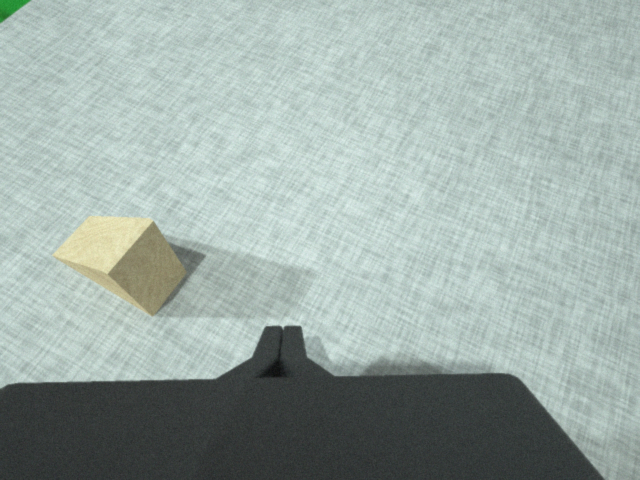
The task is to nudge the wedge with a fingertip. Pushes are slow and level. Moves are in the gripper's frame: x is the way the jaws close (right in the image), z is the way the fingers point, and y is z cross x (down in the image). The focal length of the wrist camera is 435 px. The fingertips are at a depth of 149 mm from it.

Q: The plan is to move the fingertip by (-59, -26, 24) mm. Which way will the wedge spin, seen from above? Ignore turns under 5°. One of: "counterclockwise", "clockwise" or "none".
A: none

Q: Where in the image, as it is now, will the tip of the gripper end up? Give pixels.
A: (129, 255)

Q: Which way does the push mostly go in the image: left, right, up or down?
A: left

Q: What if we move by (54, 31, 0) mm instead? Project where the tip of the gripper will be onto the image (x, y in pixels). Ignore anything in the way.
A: (433, 418)

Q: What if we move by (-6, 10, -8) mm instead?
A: (266, 384)

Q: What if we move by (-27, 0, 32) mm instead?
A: (222, 308)

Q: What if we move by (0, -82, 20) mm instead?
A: (279, 99)
